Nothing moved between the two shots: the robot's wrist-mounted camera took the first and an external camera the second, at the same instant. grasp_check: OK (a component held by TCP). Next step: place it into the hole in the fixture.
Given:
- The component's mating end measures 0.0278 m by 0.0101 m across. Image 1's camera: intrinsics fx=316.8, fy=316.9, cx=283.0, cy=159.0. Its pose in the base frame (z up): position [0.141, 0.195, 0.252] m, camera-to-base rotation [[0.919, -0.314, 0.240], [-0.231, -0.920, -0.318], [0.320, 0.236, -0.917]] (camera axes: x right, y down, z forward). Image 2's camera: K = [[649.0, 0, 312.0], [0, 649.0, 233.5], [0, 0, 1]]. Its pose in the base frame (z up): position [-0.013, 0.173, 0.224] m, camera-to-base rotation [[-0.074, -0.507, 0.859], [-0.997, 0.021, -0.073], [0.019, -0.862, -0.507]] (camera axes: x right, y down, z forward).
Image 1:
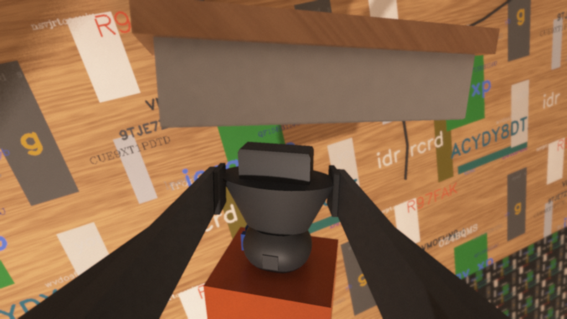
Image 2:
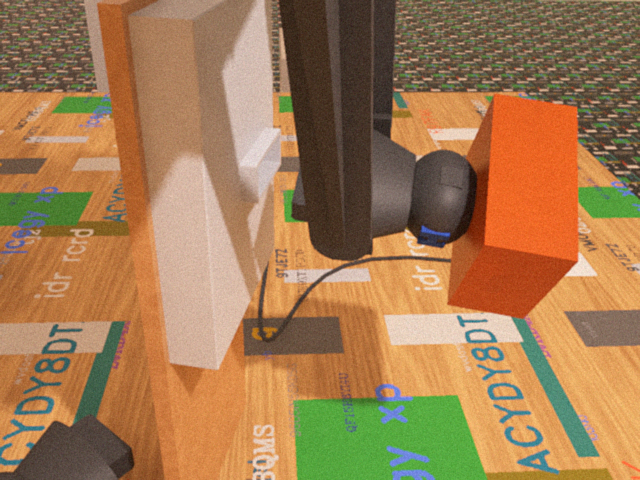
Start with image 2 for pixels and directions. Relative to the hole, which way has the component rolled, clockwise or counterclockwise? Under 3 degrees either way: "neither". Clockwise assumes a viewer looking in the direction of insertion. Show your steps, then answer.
Across its tip, its midline runs from [291, 209] to [307, 138]
Matched to the hole, that would run from [292, 192] to [305, 155]
So it's rolled about 31° counterclockwise
So: counterclockwise
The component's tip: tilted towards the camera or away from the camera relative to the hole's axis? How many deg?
6 degrees towards
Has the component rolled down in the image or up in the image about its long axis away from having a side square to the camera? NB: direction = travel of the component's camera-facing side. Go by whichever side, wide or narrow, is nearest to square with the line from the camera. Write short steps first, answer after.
Across its tip, its midline runs from [291, 209] to [307, 138]
Square to the camera, that would run from [292, 215] to [307, 130]
So it's rolled about 32° up in the image
So: up
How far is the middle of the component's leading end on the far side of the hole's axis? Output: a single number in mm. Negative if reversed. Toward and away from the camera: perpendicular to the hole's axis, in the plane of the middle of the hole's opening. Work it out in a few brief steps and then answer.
Image 2: tip at [299, 173], hole at [269, 164]
Image 1: tip at [276, 147], hole at [292, 117]
Let g be the gap along the axis, d the offset away from image 2's camera, and s the offset downward in image 2
s ≈ 1.7 mm
In image 2 it looks 9.4 mm out along the axis: 0.97 g + 0.23 d = 9.4
In image 1 it looks -5.9 mm across the axis (right is positive): 0.7 d - 0.72 s = -5.9
Solving: g = 11.3 mm, d = -6.7 mm
So: -6.7
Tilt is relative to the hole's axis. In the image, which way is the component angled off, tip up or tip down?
Tip up
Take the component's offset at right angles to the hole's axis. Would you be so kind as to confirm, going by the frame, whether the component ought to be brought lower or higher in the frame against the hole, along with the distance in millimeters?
Higher, 1.7 mm
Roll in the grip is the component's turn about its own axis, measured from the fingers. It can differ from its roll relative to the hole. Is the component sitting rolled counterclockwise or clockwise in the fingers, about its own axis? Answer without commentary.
counterclockwise
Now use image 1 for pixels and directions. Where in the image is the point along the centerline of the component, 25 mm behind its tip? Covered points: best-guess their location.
[277, 204]
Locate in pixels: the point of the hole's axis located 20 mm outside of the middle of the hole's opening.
[291, 167]
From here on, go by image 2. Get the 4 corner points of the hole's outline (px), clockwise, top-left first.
[279, 133], [280, 162], [258, 198], [258, 167]
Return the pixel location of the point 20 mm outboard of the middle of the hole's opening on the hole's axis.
[331, 170]
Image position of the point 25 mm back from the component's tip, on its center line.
[379, 187]
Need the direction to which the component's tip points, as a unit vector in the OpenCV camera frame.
[-0.98, -0.18, 0.05]
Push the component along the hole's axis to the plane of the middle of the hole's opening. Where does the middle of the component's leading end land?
[264, 169]
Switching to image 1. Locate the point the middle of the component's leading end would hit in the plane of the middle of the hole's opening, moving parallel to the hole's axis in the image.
[276, 118]
